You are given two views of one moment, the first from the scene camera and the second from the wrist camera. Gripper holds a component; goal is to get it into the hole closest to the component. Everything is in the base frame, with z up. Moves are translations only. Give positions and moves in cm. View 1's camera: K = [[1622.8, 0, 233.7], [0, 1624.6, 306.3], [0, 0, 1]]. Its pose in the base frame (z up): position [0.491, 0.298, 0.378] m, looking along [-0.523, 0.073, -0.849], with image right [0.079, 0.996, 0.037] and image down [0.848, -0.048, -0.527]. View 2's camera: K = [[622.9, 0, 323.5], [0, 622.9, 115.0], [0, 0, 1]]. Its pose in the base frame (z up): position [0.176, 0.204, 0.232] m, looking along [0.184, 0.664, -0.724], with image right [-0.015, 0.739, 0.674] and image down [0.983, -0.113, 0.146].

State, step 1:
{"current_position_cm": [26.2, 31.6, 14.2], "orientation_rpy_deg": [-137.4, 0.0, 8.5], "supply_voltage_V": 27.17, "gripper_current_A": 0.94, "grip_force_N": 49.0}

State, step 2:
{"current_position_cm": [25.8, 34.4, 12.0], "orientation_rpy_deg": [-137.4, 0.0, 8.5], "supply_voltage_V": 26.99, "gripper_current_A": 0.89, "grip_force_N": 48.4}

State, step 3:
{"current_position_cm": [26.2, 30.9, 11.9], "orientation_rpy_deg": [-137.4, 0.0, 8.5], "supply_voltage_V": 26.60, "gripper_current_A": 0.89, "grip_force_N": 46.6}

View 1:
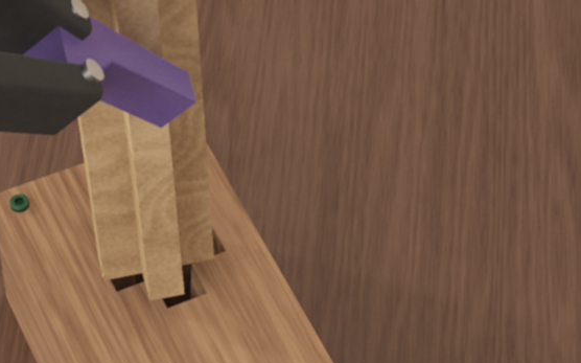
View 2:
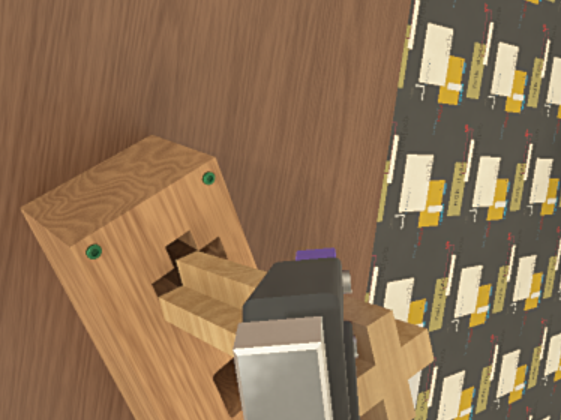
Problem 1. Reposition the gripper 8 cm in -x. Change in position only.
[-8.0, 0.0, 0.0]

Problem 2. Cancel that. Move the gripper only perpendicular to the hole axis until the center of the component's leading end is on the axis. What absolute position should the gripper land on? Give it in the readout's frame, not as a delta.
[25.7, 31.1, 11.9]

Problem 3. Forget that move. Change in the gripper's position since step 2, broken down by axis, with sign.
[0.4, -3.5, -0.1]
